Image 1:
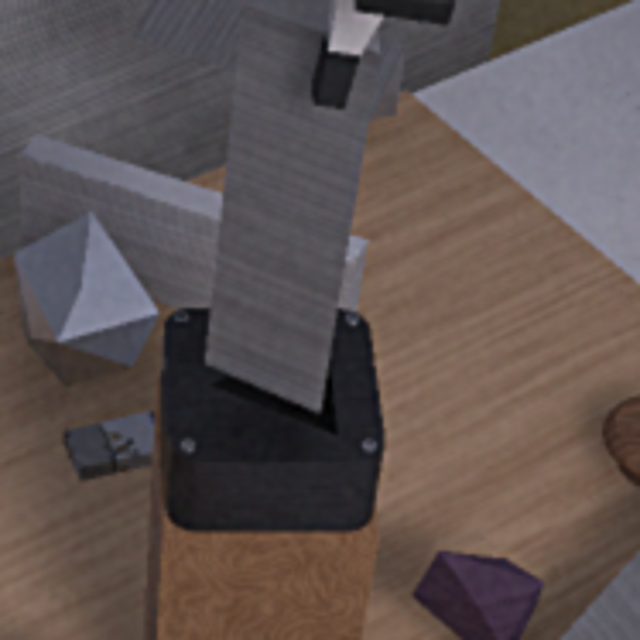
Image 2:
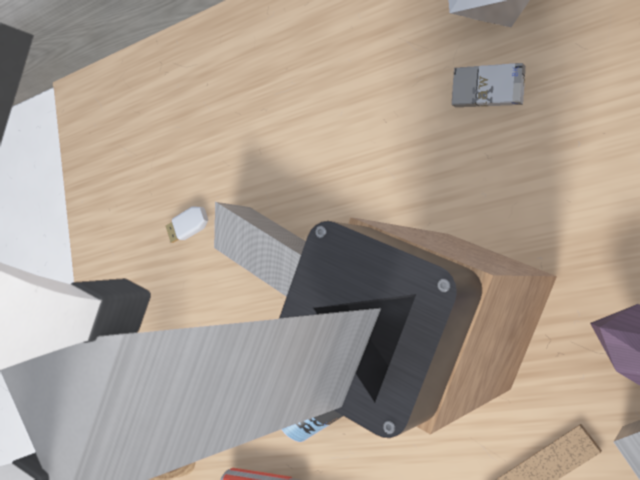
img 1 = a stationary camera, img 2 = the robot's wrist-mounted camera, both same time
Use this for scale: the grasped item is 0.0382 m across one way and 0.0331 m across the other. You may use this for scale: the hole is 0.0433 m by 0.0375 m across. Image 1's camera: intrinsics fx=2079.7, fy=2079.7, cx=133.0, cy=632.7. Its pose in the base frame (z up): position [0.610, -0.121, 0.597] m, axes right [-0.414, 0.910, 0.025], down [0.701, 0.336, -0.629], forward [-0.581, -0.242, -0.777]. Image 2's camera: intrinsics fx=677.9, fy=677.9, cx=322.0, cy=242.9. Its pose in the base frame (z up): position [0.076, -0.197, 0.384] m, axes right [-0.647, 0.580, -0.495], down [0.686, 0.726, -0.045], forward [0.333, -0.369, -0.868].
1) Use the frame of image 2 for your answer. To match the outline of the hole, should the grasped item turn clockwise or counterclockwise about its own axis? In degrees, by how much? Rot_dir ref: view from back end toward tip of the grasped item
1 degree counterclockwise
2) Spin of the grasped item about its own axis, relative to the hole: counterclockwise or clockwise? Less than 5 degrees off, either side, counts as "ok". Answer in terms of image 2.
ok
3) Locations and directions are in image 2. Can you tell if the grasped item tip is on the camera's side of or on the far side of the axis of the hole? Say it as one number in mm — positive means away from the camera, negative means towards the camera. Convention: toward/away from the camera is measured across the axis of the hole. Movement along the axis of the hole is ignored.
+6.9
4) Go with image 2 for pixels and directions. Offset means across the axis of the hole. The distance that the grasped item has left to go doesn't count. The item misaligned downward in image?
Yes
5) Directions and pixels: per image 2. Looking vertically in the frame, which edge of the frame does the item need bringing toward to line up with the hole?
The top edge
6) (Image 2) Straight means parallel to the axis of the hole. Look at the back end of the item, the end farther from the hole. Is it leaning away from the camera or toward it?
Toward it
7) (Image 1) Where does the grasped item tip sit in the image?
(279, 366)
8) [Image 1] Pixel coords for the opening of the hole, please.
(291, 384)
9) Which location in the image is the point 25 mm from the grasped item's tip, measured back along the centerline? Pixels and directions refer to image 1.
(288, 302)
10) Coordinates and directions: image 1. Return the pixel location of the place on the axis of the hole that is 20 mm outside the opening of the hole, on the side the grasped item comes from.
(296, 335)
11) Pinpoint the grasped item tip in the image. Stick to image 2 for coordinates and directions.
(335, 344)
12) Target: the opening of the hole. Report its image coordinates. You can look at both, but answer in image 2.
(366, 334)
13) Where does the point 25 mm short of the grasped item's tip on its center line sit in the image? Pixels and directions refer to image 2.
(300, 350)
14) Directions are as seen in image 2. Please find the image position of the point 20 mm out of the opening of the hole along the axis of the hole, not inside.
(341, 339)
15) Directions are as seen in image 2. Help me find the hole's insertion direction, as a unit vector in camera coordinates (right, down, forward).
[0.49, 0.05, 0.87]
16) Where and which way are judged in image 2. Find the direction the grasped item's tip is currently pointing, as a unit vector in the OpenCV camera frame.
[0.47, 0.05, 0.88]
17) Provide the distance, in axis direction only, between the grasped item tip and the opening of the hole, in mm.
12.4
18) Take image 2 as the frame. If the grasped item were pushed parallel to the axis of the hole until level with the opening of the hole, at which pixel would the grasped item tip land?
(350, 341)
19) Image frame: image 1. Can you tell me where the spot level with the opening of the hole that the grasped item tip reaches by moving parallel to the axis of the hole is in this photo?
(275, 396)
